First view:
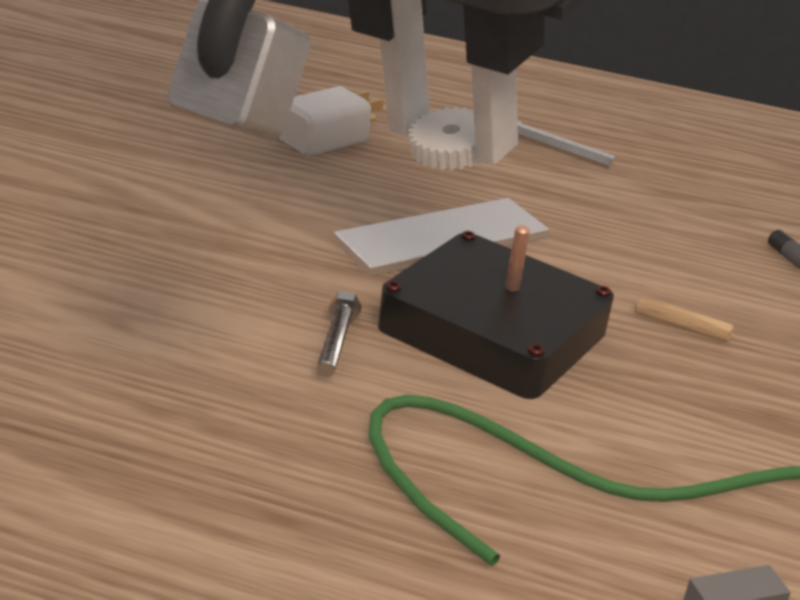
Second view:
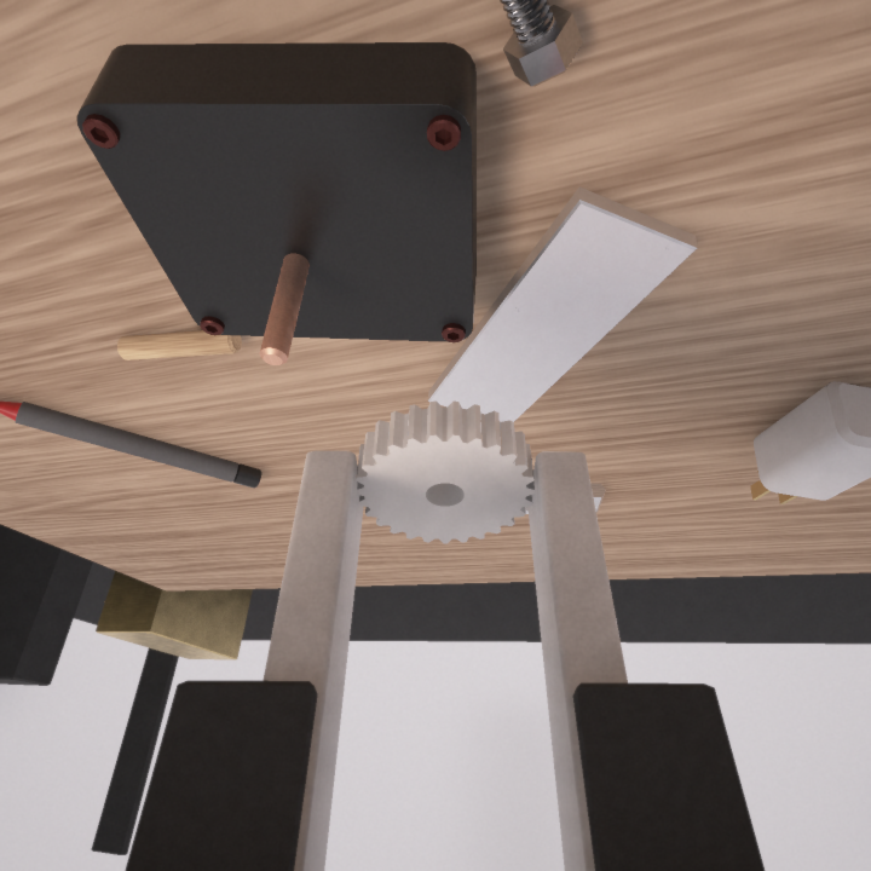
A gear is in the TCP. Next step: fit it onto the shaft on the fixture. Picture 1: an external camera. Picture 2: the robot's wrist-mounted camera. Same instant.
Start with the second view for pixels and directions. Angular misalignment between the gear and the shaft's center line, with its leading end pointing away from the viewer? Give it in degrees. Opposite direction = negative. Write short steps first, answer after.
If it were straight, the gear would be seen about 63° from end-on
It's seen about 50° from end-on
Its back end leans 63 - 50 = 13° toward the viewer, so its leading end points away from the viewer
Answer: 13
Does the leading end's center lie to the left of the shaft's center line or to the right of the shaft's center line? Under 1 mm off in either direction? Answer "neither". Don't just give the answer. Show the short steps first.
Leading end at (445, 461), shaft at (272, 359)
Gap along the axis ≈ 22.9 mm
Pushed straight on, it lands at (452, 373)
Its miss has a component of 179.4 px to the right
Scale that way ≈ 4.36 px/mm
Offset = 179.4 / 4.36 = 41.1 mm
Answer: right
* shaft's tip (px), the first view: (522, 227)
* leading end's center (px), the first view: (452, 146)
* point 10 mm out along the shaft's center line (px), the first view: (526, 207)
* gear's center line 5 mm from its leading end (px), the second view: (445, 480)
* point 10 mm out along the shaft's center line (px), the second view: (263, 396)
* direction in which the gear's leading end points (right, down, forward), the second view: [0.01, -0.75, 0.66]
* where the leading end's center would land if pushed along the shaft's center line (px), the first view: (445, 193)
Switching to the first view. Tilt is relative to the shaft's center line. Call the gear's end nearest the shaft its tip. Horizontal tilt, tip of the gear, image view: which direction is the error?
Right
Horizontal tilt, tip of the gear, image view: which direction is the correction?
Left
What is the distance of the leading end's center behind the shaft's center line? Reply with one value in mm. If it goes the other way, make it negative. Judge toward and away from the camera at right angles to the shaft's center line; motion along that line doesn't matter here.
21.5
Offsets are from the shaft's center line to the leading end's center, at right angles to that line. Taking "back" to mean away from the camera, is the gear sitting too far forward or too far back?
too far back
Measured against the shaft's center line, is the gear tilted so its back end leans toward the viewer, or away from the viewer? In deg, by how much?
toward, 9°
